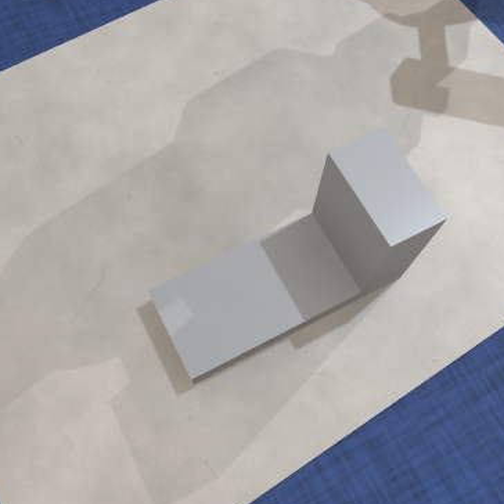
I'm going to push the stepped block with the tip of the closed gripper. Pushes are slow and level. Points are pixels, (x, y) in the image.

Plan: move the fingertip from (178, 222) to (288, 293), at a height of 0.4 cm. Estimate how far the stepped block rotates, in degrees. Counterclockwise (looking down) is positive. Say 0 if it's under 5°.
41
